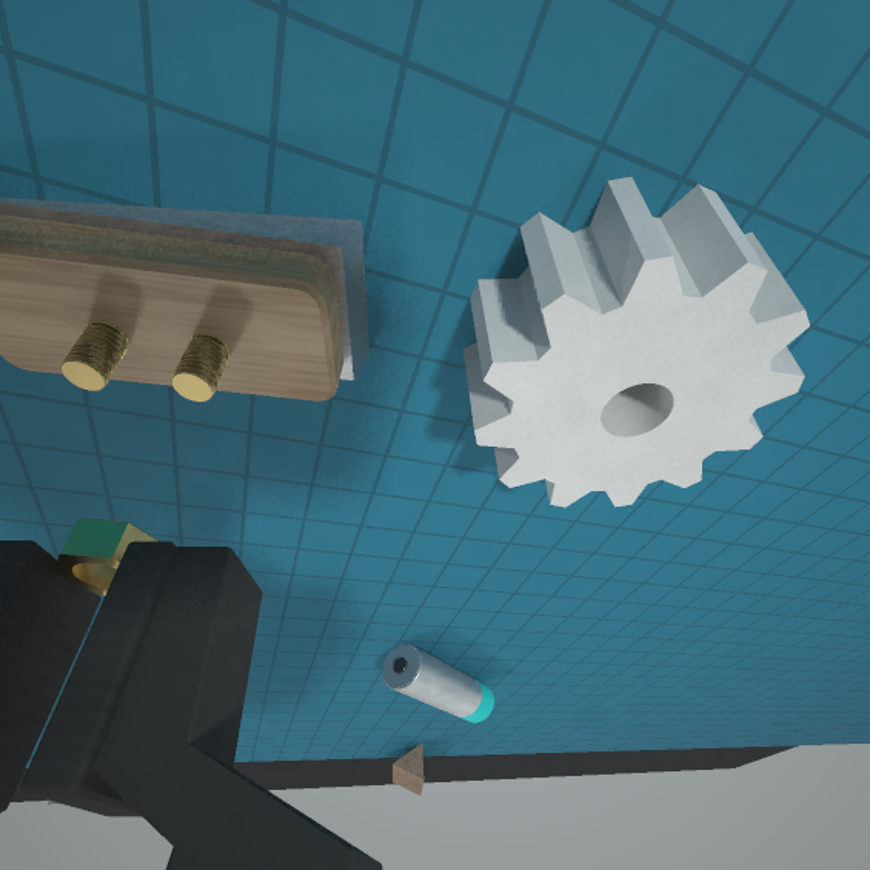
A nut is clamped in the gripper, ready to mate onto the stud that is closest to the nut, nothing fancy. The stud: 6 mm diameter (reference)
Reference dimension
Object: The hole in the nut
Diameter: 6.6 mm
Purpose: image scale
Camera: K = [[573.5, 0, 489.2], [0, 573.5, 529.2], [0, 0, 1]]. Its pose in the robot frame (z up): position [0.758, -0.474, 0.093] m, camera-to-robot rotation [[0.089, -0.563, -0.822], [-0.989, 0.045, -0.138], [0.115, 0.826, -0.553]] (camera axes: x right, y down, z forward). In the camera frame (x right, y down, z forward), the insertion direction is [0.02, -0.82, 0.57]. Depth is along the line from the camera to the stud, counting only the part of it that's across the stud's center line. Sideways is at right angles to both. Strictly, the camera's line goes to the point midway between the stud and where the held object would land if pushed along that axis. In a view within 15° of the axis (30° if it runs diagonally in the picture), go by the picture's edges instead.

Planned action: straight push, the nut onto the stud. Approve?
Yes. It's lined up and straight, so guide it straight on.

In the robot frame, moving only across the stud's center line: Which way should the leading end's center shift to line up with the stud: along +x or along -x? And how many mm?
+x, 0.2 mm

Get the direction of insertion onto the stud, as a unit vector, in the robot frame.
[0.00, -0.14, -0.99]

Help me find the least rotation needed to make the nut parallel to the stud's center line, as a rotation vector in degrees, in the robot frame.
[0, 0, 0]

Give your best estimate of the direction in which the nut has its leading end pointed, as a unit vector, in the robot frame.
[0.00, -0.13, -0.99]

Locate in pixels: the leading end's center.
(120, 541)

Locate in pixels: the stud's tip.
(192, 388)

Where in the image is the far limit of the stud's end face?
(186, 399)

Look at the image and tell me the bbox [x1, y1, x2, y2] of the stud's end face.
[171, 372, 212, 402]

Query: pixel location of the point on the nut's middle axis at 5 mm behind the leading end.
(104, 576)

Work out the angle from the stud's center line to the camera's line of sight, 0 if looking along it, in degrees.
49°

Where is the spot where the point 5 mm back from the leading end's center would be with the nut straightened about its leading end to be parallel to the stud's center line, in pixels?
(104, 576)

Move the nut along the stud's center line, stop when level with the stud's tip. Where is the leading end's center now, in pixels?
(191, 389)
